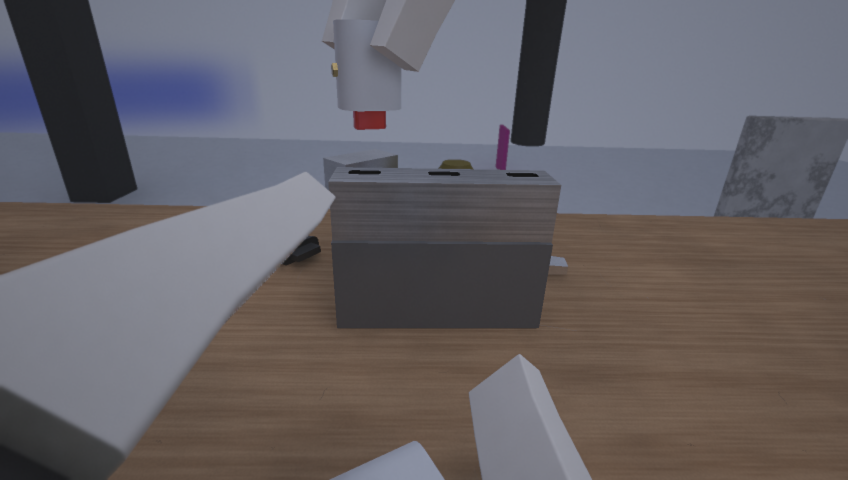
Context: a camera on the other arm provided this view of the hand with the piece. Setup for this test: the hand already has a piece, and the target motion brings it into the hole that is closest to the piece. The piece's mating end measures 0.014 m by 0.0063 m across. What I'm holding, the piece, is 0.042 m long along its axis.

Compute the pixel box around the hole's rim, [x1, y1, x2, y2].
[347, 170, 381, 174]

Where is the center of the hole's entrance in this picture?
(364, 172)

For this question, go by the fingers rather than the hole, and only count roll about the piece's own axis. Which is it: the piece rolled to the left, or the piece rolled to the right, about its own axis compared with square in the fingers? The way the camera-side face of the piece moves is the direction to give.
left

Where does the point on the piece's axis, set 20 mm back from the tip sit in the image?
(368, 80)

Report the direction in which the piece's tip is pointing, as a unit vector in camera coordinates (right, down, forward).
[-0.03, 0.91, 0.41]

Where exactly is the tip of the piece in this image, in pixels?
(370, 128)

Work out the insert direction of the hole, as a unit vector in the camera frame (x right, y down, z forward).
[-0.03, 0.91, 0.41]

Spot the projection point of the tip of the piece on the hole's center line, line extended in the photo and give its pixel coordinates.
(363, 129)

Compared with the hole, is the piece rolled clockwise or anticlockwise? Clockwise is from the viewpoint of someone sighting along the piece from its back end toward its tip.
anticlockwise

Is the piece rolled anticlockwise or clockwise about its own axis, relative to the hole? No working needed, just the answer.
anticlockwise

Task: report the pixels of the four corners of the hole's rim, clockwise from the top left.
(349, 170), (381, 170), (380, 174), (347, 174)

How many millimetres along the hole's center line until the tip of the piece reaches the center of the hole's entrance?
18.9 mm

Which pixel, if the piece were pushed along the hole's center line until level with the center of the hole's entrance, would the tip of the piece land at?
(371, 170)
